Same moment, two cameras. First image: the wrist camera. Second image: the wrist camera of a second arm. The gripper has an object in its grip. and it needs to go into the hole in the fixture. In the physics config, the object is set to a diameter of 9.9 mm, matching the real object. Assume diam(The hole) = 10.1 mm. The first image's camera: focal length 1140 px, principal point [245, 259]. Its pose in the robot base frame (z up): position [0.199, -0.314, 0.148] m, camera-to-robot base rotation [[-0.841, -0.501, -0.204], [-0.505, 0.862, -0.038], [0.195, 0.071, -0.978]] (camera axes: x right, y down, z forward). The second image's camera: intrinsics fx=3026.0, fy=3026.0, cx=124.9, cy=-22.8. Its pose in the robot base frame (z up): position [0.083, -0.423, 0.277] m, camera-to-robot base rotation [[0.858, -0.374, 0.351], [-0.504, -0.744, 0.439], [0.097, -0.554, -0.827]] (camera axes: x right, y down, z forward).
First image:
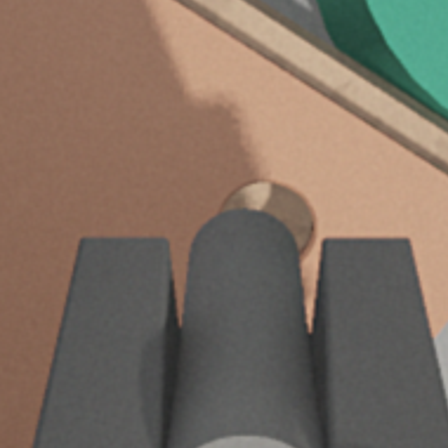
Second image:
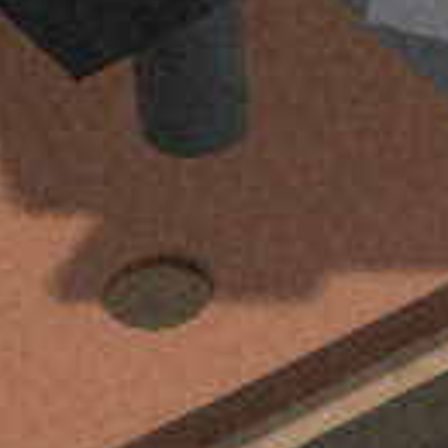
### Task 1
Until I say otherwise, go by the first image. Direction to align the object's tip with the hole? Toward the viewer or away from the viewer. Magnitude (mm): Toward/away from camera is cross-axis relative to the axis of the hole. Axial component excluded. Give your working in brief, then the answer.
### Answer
The first image: leading end at [244, 260], hole at [266, 228]
The second image: leading end at [195, 120], hole at [157, 288]
Let g be the gap along the axis, d the offset away from the first image's camera, and s the offset to the right in the first image
s ≈ -2.2 mm
In the first image it looks 2.7 mm out along the axis: 0.35 g + 0.94 d + 0.02 s = 2.7
In the second image it looks 14.3 mm out along the axis: 0.72 g + 0.34 d - 0.6 s = 14.3
Solving: g = 20.2 mm, d = -4.6 mm
=> Away, 4.6 mm
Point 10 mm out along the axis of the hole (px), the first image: [267, 264]
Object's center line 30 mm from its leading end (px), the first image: [245, 434]
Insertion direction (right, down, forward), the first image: [0.00, -0.38, 0.93]
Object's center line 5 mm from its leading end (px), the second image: [190, 77]
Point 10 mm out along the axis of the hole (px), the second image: [147, 208]
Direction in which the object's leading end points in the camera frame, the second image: [0.09, 0.78, 0.62]
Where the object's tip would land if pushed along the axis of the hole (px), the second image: [211, 284]
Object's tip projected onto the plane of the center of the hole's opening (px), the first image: [244, 188]
